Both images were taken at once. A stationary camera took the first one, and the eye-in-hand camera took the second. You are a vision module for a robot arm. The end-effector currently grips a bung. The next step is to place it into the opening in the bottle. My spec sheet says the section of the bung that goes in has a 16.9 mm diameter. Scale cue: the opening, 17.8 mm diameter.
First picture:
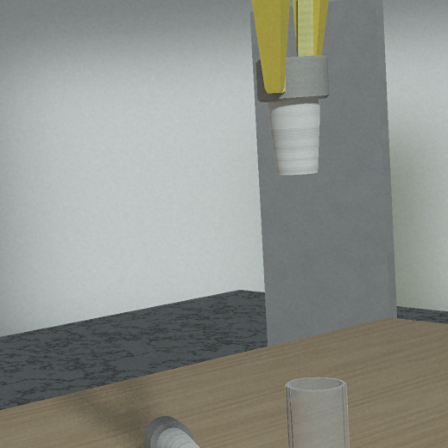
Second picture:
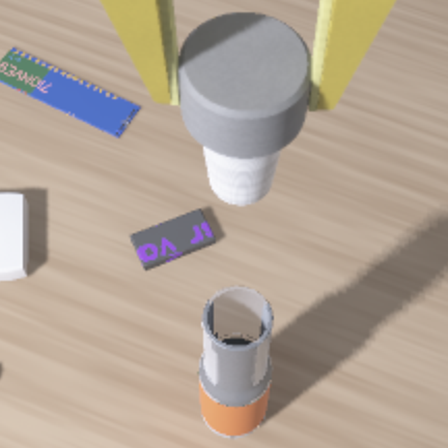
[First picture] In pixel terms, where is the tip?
[297, 173]

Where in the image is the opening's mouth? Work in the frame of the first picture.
[315, 383]

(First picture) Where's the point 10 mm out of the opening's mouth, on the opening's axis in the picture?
[314, 354]

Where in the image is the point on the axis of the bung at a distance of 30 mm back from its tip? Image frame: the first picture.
[292, 84]

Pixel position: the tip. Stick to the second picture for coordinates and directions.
[241, 177]

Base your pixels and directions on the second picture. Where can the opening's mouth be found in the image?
[237, 317]

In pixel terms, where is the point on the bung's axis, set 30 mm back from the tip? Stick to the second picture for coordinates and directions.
[244, 91]

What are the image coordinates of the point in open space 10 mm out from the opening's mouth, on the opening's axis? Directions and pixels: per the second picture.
[238, 303]

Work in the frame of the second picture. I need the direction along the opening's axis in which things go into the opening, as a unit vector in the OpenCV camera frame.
[-0.06, 0.43, 0.90]

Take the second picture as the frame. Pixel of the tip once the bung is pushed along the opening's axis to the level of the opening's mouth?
[235, 309]

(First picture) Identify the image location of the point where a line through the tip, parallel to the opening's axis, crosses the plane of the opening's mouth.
[307, 383]

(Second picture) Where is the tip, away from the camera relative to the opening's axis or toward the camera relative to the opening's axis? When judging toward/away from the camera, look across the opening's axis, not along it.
Away

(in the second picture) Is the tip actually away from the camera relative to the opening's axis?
Yes

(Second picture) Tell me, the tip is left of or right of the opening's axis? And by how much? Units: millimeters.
Left, 0.7 mm

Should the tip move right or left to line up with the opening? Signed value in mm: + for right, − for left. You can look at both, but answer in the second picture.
0.7
